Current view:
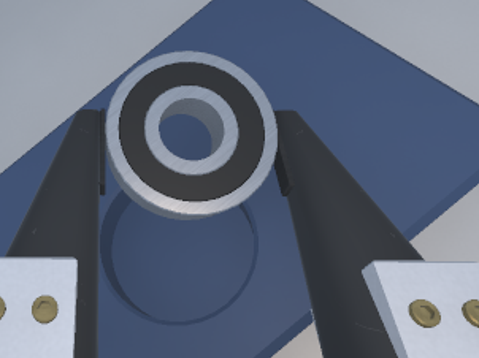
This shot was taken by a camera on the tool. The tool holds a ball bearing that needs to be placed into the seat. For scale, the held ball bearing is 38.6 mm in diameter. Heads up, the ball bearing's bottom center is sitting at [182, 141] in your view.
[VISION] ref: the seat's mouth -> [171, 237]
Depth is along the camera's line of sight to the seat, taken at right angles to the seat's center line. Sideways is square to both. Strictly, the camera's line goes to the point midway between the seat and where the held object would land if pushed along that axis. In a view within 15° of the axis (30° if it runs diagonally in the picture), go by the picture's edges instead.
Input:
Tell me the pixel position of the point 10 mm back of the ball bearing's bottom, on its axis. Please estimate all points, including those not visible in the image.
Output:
[190, 130]
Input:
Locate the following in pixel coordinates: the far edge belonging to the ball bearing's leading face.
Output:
[149, 76]
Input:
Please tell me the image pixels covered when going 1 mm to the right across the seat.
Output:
4.0
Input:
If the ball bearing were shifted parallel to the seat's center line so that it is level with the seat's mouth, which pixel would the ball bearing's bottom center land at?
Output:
[188, 157]
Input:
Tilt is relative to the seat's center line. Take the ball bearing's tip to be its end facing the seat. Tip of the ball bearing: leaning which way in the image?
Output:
Left
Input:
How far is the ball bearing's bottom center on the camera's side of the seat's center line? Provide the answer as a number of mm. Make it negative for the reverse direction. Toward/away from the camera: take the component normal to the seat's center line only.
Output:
-17
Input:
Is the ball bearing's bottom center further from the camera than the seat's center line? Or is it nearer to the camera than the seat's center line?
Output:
Further
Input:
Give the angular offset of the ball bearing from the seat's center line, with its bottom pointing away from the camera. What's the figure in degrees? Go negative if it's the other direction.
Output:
18
